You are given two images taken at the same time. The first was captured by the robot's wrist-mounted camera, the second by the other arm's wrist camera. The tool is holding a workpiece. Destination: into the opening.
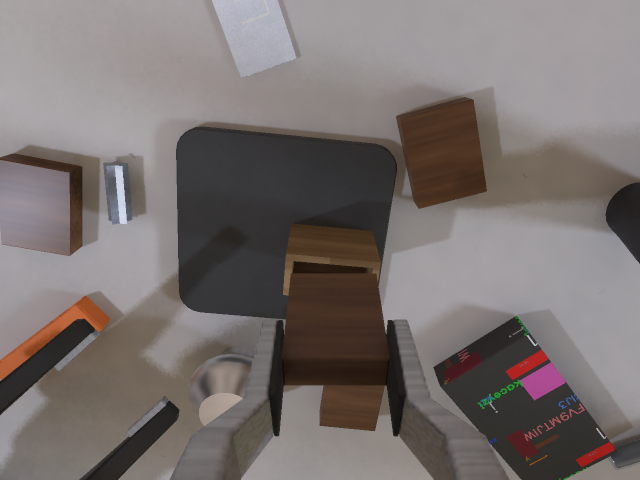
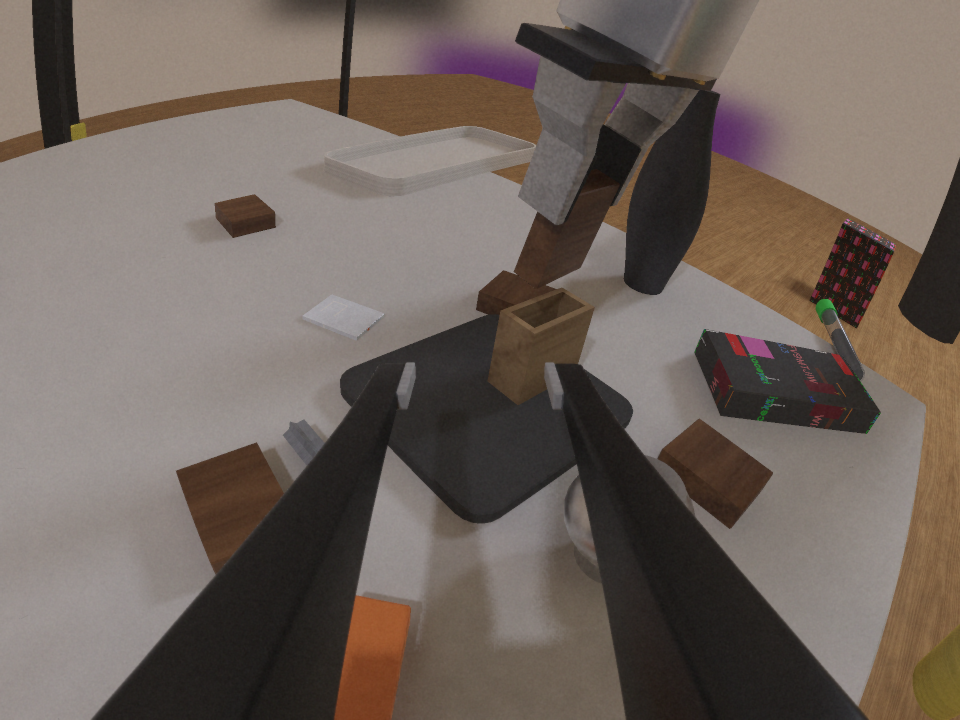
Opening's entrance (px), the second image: (549, 308)
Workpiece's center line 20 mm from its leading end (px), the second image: (567, 227)
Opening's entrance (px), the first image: (331, 278)
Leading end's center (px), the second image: (548, 270)
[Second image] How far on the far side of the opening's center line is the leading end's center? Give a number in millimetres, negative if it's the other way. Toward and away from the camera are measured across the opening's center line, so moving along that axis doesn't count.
+2.7
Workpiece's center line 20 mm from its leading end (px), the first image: (334, 324)
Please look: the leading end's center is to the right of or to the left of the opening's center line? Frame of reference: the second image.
Left
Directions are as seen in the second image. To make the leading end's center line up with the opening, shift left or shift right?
Right
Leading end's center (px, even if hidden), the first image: (333, 285)
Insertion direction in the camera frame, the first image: [0.00, -0.37, 0.93]
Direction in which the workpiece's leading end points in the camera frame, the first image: [0.00, -0.54, 0.84]
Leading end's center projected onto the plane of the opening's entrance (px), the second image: (540, 303)
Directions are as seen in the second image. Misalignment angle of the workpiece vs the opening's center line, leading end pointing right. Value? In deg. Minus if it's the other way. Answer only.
-10
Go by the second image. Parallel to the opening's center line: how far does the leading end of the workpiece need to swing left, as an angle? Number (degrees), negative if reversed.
-10
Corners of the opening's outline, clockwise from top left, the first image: (292, 260), (372, 268), (368, 296), (290, 289)
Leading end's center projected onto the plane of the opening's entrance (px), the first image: (332, 268)
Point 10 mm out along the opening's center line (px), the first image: (331, 291)
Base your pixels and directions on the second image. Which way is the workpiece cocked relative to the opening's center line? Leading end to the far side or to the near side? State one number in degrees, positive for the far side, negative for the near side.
+6
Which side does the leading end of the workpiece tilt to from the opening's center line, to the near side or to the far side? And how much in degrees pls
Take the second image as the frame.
6 deg to the far side
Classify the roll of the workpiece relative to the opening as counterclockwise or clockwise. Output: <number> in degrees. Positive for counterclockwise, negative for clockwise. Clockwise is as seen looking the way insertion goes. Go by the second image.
+6
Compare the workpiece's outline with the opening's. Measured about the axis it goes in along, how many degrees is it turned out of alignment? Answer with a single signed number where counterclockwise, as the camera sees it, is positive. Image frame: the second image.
+6 degrees
